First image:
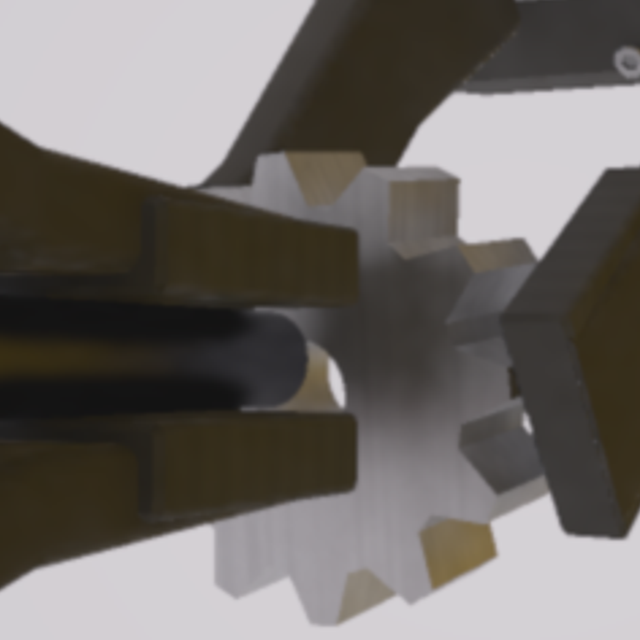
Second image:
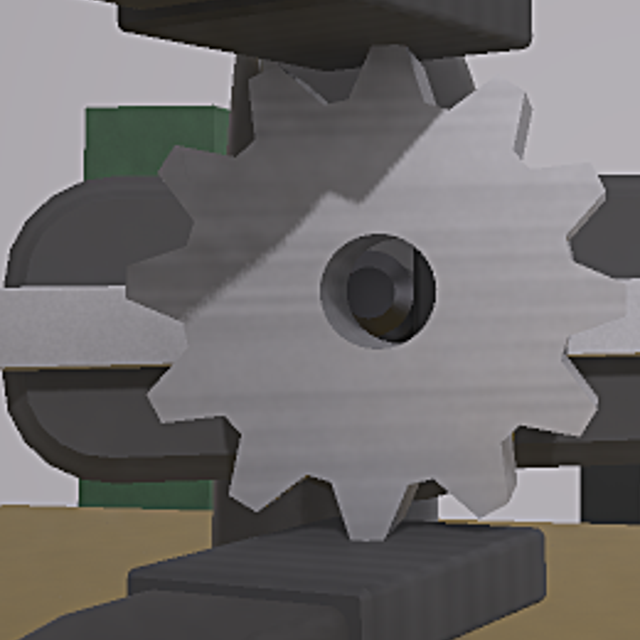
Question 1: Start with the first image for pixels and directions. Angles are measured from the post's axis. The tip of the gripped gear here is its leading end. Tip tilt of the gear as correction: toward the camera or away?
As correction, the tip should be tilted 2.8° toward the camera.

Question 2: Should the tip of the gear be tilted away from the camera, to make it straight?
No

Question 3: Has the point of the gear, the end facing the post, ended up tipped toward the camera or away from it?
Away from it

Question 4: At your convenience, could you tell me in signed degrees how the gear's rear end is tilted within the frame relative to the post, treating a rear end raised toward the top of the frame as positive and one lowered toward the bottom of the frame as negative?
+7.4°

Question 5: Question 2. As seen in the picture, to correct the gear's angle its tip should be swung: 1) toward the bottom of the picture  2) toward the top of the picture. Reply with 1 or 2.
2

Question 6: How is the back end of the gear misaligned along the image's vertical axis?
Tilted up

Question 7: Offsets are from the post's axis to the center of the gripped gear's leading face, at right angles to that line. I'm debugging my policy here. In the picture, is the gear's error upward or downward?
Downward

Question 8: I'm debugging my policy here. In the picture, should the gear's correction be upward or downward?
Upward
